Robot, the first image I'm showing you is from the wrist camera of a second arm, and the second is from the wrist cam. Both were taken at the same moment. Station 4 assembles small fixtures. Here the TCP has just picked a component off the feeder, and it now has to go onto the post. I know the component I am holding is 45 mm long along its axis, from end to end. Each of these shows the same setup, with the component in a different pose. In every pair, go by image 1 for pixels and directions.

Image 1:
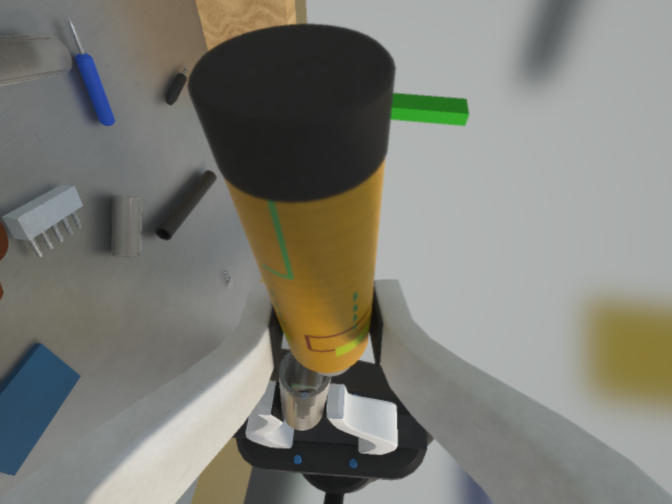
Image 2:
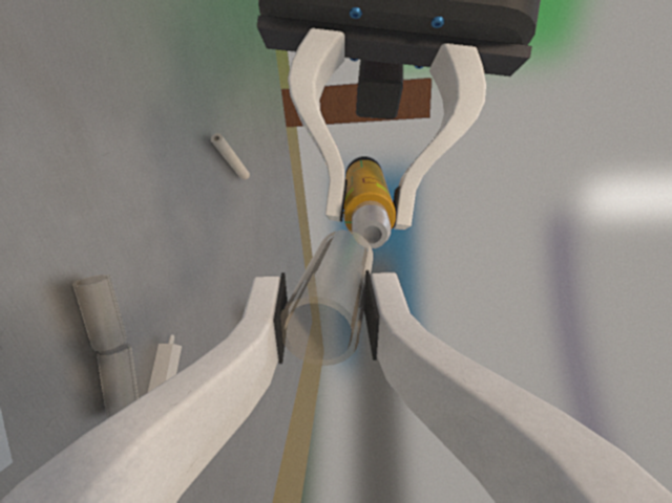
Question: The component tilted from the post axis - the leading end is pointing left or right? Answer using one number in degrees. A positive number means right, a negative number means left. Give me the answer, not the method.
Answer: +8
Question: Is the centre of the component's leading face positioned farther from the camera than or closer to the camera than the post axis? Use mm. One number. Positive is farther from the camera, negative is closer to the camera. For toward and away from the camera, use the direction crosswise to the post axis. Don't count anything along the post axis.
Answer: +4
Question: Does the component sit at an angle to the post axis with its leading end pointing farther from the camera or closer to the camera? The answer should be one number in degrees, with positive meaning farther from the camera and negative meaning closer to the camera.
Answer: +1
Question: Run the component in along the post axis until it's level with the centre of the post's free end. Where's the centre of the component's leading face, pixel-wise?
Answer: (299, 353)

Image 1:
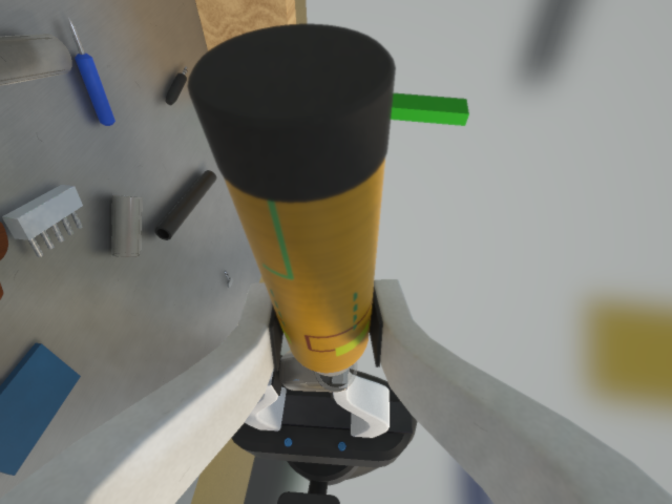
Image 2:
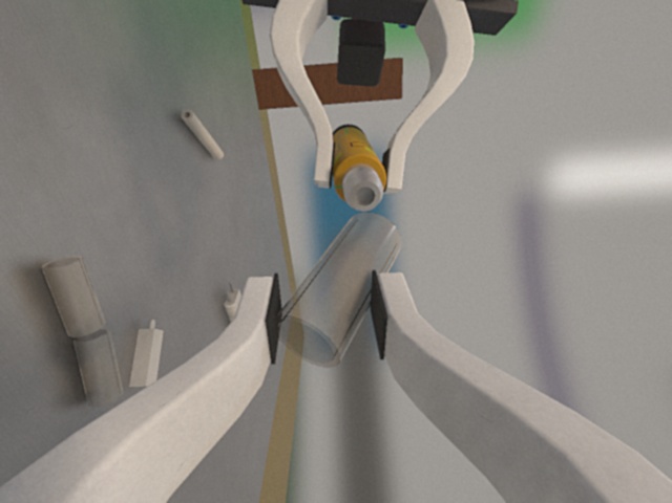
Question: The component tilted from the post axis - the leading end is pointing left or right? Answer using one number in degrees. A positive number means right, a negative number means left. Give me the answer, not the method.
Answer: +26
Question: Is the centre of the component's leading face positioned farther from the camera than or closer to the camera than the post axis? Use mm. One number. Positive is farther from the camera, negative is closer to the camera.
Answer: +5
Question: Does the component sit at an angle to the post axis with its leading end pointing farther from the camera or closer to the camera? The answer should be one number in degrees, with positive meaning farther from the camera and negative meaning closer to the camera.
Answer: -20
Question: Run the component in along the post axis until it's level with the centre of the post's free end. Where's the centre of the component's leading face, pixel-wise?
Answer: (333, 341)

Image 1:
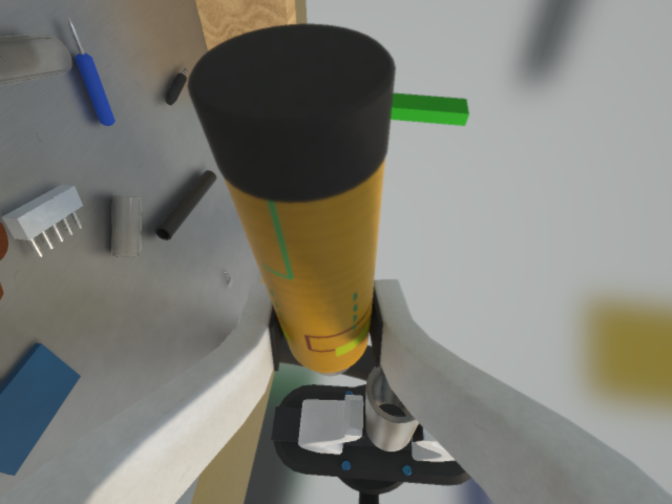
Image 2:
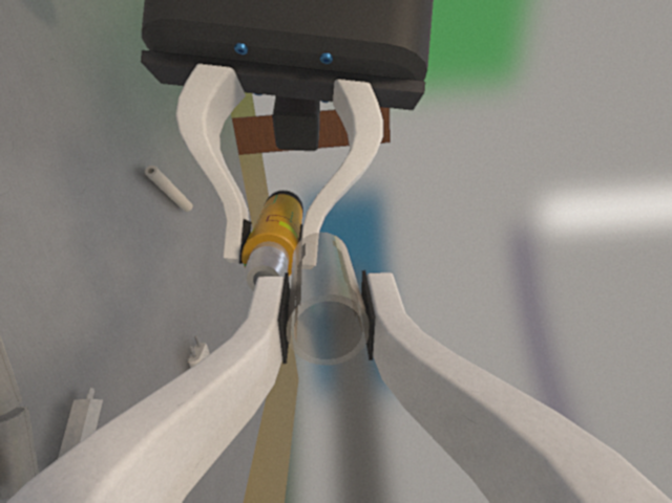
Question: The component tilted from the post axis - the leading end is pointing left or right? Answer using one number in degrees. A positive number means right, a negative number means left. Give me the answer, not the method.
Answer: -2
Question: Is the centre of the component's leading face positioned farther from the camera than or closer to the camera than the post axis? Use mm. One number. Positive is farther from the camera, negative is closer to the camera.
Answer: -8
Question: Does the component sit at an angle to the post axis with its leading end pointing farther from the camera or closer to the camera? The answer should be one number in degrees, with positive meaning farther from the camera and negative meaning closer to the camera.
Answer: +2
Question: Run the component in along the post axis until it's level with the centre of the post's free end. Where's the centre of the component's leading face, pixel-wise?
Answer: (397, 387)
